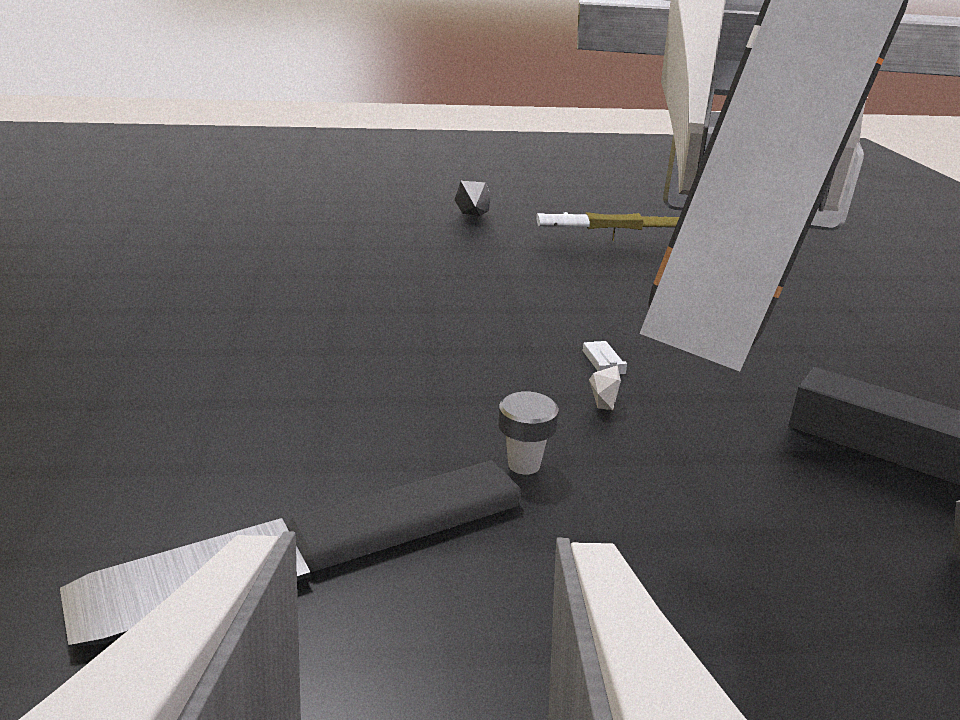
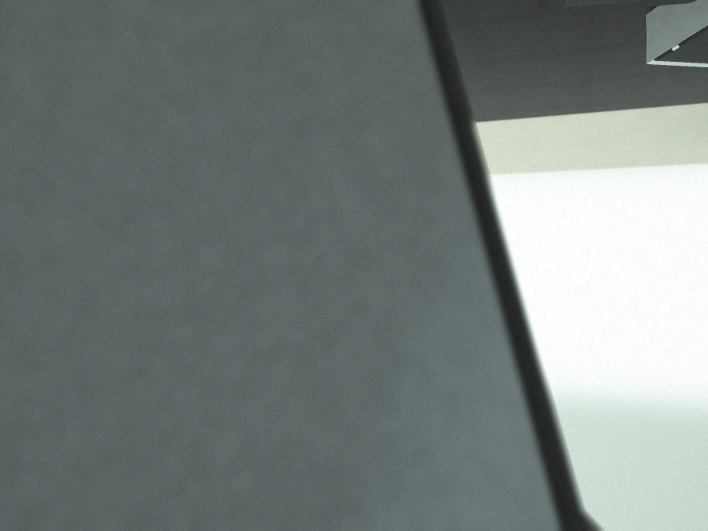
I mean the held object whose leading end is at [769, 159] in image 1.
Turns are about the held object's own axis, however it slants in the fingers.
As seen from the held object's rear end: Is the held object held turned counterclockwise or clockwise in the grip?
Counterclockwise
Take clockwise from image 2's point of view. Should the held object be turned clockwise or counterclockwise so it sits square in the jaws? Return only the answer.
Clockwise
